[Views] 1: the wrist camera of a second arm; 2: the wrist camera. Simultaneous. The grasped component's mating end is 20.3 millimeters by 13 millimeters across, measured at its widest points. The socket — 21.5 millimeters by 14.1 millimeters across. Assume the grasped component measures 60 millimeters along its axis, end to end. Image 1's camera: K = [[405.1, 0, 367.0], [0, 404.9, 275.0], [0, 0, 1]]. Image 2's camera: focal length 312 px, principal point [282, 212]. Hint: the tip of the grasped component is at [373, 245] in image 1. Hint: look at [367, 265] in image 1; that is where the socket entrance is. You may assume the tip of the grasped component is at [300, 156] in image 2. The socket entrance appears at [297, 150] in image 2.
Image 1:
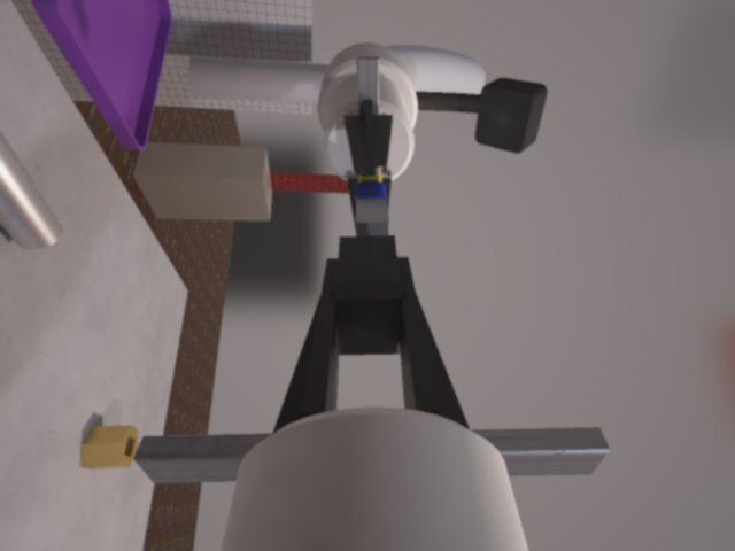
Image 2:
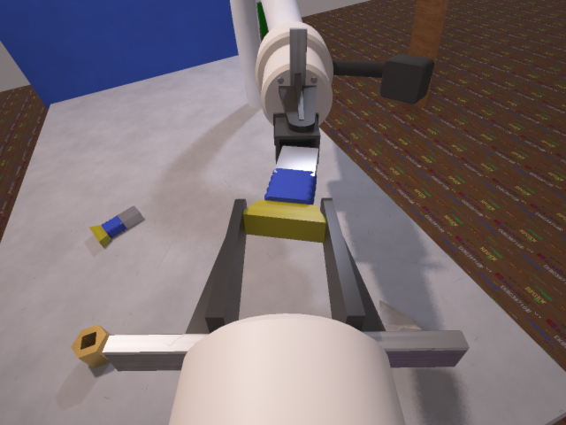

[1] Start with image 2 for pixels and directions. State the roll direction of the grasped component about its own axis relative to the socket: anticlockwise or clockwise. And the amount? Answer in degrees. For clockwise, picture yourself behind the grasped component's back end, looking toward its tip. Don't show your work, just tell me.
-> 0°
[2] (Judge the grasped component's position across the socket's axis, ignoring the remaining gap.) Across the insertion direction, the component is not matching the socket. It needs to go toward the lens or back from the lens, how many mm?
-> Back from the lens, 2.1 mm.
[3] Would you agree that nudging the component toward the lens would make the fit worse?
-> Yes
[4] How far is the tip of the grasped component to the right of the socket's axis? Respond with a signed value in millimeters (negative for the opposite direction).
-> +1.4
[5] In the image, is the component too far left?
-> No
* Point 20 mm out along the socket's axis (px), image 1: [367, 234]
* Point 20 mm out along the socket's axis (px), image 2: [298, 168]
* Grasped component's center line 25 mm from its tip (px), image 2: [294, 181]
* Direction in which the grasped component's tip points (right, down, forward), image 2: [0.17, -0.65, 0.74]
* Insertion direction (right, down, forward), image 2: [-0.01, -0.65, 0.76]
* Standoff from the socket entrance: 10.9 mm
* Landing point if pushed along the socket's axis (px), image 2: [299, 147]
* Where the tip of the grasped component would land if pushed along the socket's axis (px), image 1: [373, 262]
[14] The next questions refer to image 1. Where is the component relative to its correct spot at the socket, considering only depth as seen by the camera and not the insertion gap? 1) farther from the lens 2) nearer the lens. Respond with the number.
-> 2
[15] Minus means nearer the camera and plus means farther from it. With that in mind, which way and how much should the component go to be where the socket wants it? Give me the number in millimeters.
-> +1.2 mm
